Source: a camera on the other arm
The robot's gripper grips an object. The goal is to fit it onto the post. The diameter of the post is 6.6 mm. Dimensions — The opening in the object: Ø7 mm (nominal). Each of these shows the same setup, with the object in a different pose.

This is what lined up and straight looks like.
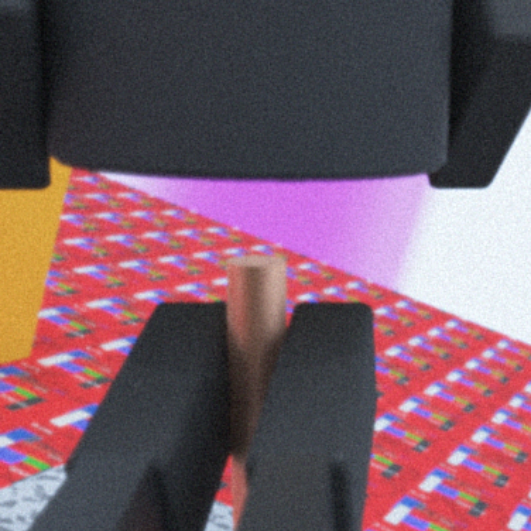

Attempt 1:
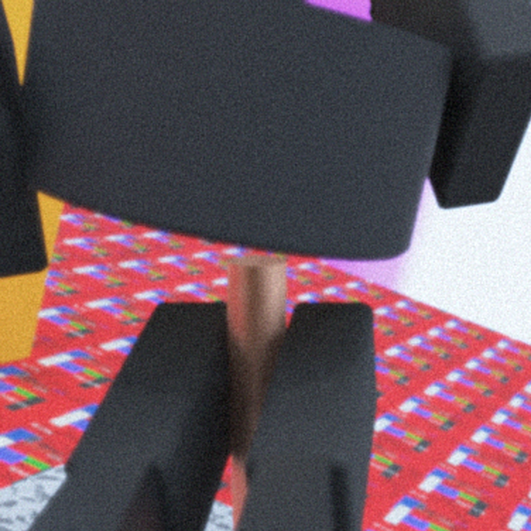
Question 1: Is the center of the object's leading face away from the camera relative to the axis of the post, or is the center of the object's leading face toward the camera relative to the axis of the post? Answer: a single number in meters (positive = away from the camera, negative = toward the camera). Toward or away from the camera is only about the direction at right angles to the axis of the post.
-0.002
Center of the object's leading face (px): [220, 211]

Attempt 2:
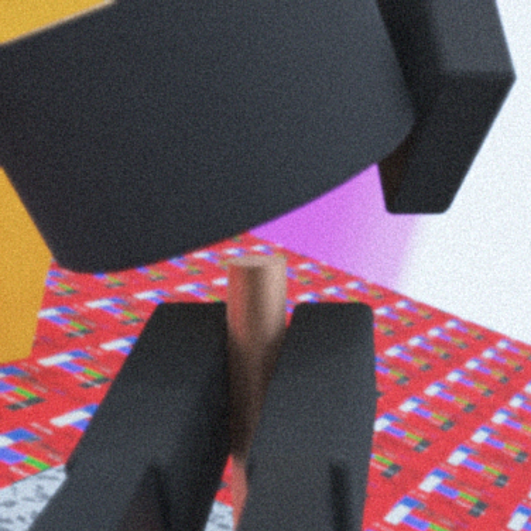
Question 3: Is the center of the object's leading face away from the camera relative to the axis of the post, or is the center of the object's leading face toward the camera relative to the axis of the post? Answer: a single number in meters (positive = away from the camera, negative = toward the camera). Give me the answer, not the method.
0.000
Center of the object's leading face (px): [240, 184]

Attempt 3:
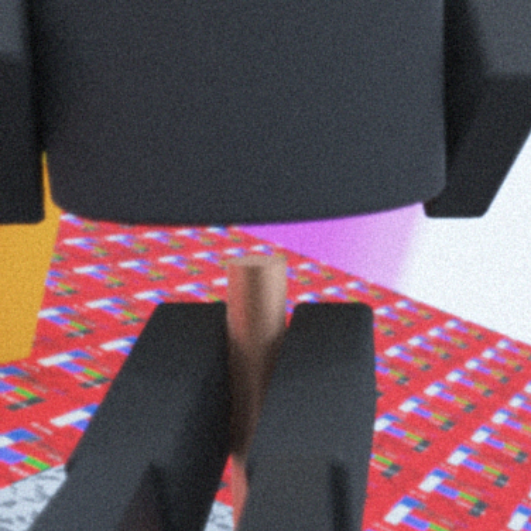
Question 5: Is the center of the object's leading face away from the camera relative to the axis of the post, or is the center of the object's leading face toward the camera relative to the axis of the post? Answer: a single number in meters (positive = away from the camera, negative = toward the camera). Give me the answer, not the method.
0.000
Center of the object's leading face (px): [255, 193]

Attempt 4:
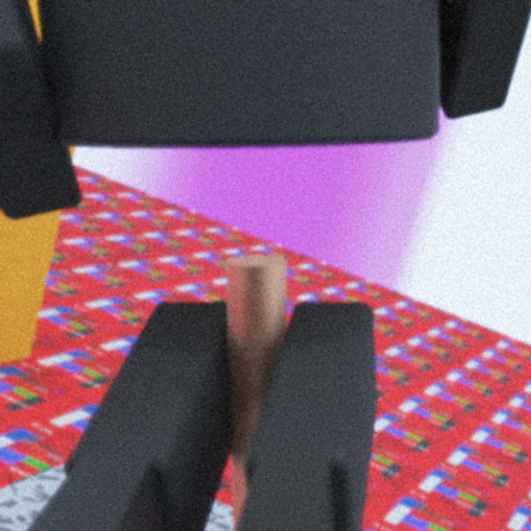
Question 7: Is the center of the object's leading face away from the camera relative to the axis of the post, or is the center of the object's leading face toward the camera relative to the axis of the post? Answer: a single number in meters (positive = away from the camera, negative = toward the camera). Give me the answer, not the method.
0.003
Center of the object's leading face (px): [253, 140]

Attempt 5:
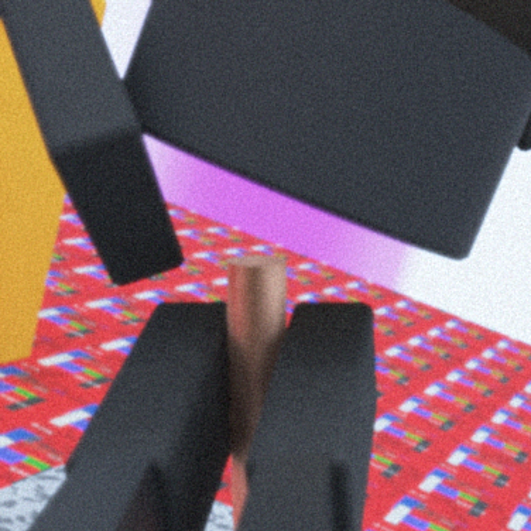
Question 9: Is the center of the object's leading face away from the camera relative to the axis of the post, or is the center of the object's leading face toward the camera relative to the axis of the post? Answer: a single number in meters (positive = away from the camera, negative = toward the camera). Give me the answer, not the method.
0.001
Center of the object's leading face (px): [295, 191]

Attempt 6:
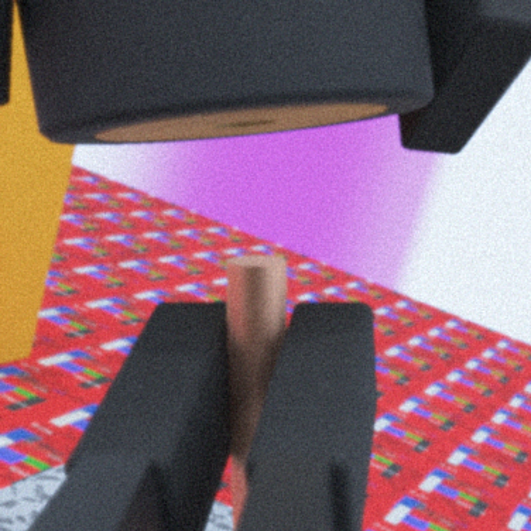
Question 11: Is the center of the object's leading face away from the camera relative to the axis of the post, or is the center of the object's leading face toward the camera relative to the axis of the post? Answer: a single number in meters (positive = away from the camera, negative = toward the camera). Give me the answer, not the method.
0.002
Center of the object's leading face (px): [245, 124]

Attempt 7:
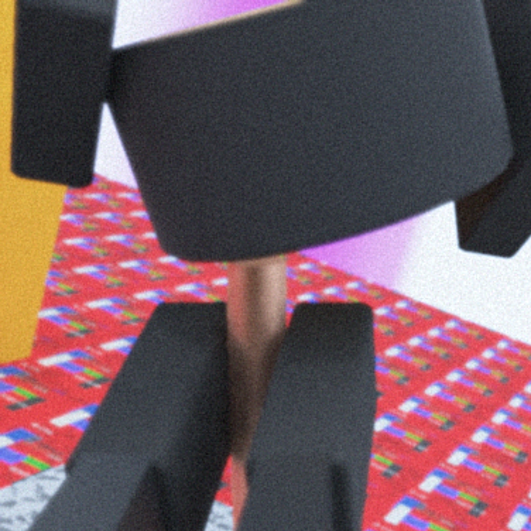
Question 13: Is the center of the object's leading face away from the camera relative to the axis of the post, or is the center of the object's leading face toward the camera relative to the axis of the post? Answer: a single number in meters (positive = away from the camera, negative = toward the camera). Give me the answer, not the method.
0.004
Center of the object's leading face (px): [339, 197]
